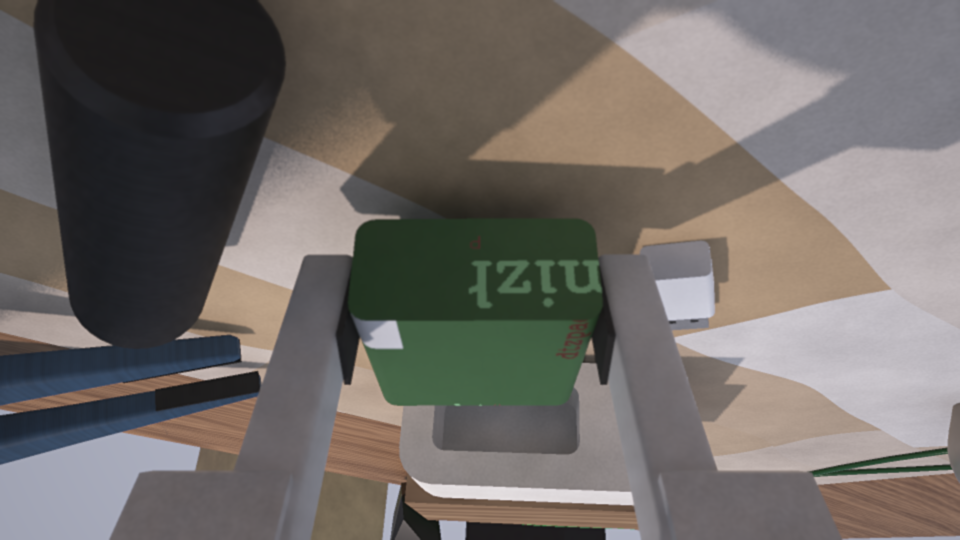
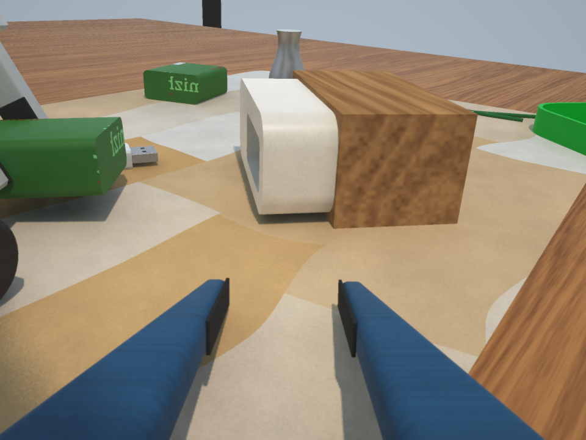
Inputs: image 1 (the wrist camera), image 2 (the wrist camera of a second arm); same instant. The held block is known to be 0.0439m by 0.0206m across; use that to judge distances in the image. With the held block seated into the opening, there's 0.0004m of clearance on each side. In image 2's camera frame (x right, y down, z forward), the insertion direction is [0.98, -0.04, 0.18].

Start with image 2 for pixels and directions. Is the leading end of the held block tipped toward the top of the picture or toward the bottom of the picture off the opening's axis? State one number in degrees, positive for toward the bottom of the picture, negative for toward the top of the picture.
-1
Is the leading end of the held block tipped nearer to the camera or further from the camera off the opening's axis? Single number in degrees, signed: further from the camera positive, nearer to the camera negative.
-5
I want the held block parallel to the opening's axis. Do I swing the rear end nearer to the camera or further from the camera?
Nearer
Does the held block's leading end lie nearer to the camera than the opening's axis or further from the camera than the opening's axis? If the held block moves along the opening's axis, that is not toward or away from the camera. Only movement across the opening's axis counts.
Nearer
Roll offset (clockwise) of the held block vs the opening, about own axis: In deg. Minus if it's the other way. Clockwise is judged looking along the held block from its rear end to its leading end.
-3
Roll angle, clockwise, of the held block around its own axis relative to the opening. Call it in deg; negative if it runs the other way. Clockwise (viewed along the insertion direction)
-3
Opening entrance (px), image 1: [505, 416]
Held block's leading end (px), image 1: [476, 363]
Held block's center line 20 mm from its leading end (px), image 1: [476, 329]
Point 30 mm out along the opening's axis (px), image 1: [499, 388]
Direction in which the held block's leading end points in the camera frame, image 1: [0.01, 0.48, 0.88]
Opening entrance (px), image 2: [252, 150]
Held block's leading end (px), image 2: [112, 153]
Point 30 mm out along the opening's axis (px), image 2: [176, 151]
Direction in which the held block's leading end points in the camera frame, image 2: [1.00, -0.04, 0.09]
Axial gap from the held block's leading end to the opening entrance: 54 mm
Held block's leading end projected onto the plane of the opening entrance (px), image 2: [253, 151]
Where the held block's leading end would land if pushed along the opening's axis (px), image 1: [493, 419]
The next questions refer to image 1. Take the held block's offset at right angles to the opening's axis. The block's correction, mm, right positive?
4 mm
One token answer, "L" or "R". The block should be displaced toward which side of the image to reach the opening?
R
